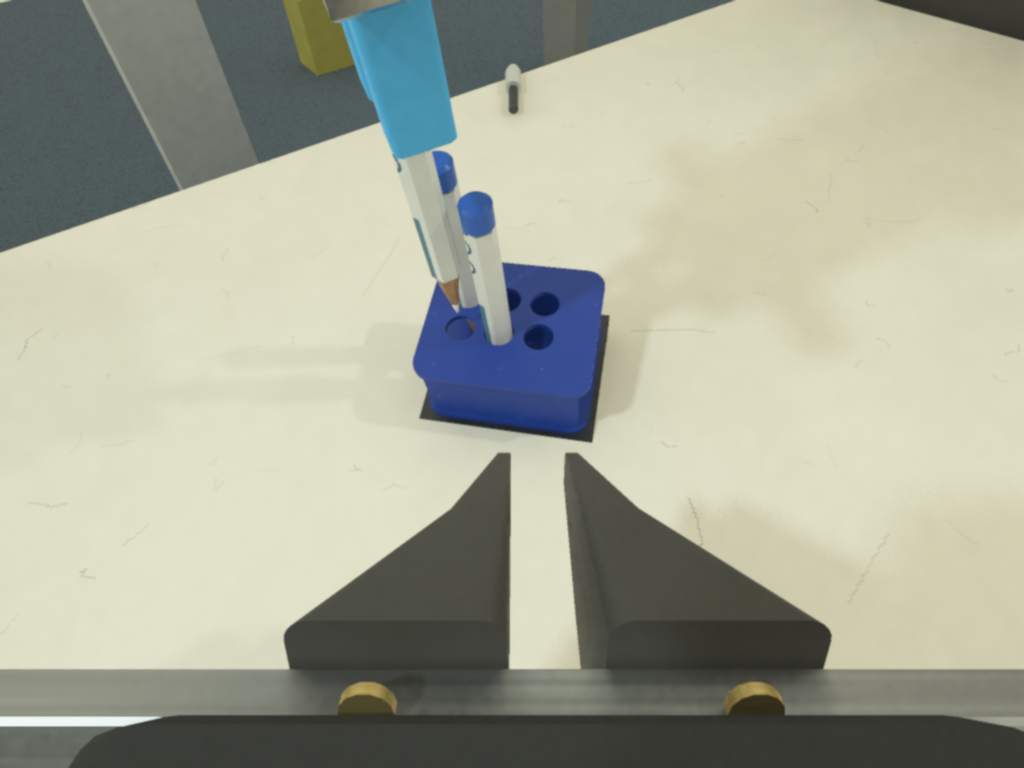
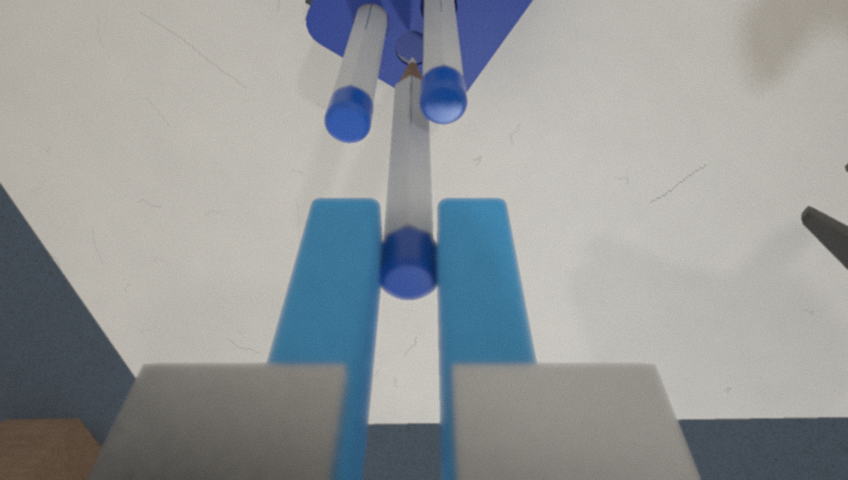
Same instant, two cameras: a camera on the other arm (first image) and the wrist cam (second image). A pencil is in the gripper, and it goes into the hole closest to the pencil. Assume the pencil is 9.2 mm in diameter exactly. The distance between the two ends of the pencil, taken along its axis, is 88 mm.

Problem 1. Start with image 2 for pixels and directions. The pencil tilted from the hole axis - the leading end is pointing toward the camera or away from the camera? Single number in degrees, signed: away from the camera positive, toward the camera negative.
0
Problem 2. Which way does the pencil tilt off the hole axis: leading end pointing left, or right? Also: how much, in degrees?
Left, 1°
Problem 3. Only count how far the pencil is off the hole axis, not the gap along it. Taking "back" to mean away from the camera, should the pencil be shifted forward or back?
back
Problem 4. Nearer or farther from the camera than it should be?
nearer
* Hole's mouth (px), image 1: (460, 327)
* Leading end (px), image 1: (457, 311)
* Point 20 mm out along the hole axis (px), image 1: (450, 292)
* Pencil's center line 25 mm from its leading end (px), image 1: (443, 263)
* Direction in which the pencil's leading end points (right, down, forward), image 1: [0.08, 0.46, 0.89]
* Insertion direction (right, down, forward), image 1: [0.08, 0.47, 0.88]
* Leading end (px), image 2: (412, 59)
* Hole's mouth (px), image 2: (412, 48)
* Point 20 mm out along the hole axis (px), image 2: (411, 76)
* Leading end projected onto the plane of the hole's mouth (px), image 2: (413, 46)
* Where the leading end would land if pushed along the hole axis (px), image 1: (462, 327)
